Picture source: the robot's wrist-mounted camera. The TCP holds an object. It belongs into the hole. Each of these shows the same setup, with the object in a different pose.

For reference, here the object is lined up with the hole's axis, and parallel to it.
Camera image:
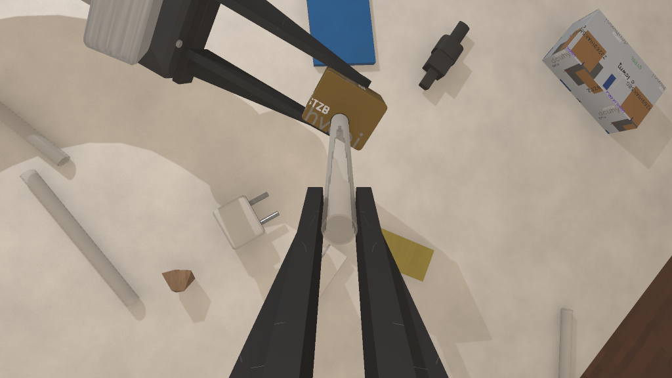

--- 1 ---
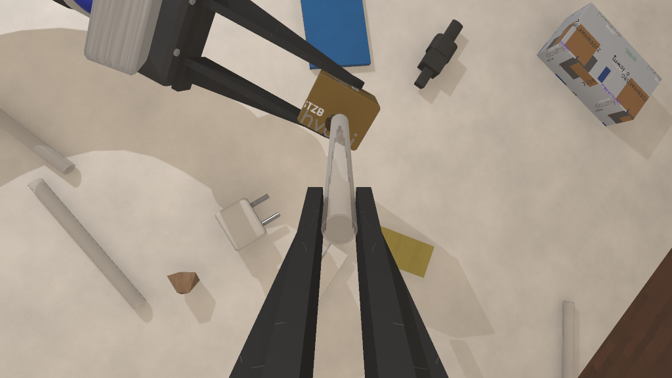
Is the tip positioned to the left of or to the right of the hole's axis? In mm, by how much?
3 mm right

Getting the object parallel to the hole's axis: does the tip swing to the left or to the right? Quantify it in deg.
0 degrees
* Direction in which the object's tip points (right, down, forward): [0.01, -0.41, 0.91]

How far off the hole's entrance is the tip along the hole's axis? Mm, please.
Can't tell exactly when looking along the axis: probably 2 to 26 mm. A look from the side would help.

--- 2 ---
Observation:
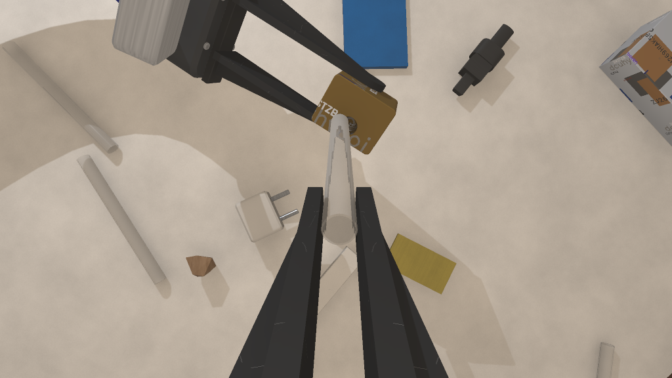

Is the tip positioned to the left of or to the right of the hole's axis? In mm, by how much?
5 mm left

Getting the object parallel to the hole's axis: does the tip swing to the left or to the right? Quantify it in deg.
10 degrees right
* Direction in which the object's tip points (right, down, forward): [0.01, -0.41, 0.91]
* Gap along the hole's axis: 1 mm

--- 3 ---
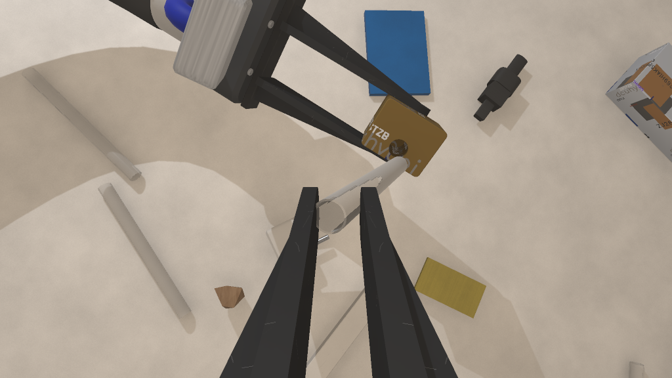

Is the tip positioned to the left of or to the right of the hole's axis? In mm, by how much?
1 mm right

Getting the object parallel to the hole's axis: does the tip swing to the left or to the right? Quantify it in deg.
12 degrees left
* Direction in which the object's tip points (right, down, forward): [0.32, -0.18, 0.93]

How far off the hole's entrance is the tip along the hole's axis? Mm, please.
Can't tell exactly when looking along the axis: probably 1 to 25 mm. A look from the side would help.

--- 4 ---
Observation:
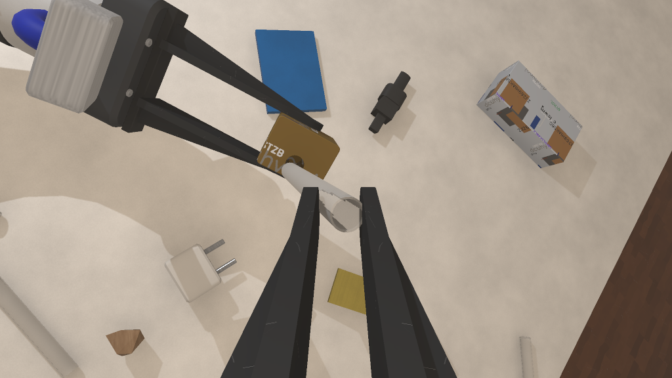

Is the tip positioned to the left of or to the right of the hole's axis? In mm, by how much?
3 mm left

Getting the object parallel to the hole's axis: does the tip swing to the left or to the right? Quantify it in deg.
8 degrees right
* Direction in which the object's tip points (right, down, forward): [-0.25, -0.15, 0.96]

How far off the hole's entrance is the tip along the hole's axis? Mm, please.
Can't tell exactly when looking along the axis: probably 0 to 22 mm. A look from the side would help.

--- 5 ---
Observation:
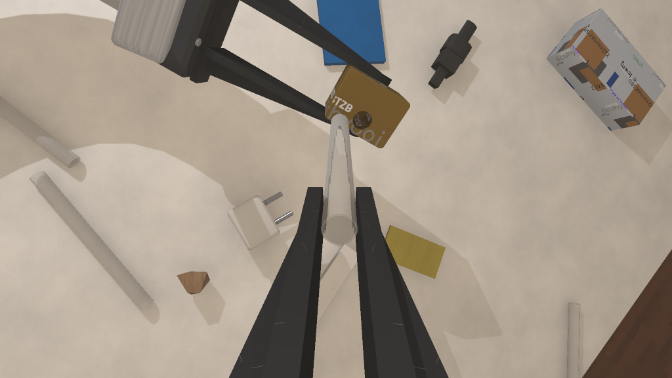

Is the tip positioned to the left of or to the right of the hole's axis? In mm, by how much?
14 mm left

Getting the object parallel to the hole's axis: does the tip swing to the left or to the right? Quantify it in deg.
2 degrees left
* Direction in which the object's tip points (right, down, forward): [0.01, -0.41, 0.91]

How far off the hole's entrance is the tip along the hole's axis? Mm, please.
Can't tell exactly when looking along the axis: probably 0 to 21 mm. A look from the side would help.

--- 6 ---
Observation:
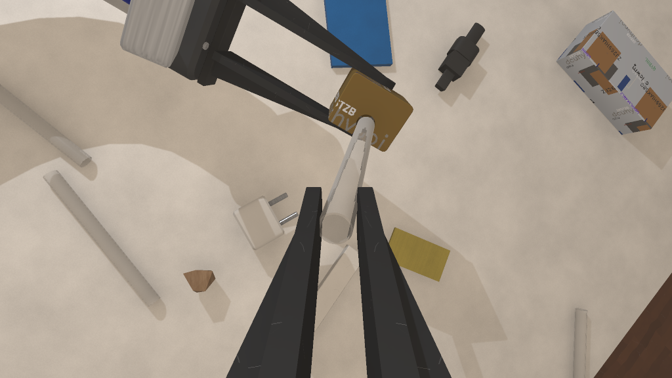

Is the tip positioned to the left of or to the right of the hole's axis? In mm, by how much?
0 mm

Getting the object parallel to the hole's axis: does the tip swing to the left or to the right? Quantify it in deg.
8 degrees left
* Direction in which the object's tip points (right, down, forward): [0.15, -0.40, 0.91]

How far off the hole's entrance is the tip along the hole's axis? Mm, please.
Can't tell exactly when looking along the axis: probably 0 to 23 mm. A look from the side would help.

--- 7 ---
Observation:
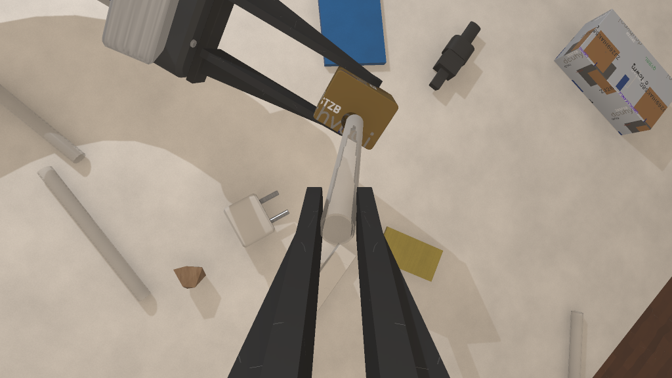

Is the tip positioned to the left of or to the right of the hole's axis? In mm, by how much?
2 mm right

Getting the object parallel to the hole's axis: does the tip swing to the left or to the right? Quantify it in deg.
3 degrees left
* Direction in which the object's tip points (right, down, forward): [0.09, -0.41, 0.91]

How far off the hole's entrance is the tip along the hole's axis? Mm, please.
Can't tell exactly when looking along the axis: probably 0 to 23 mm. A look from the side would help.
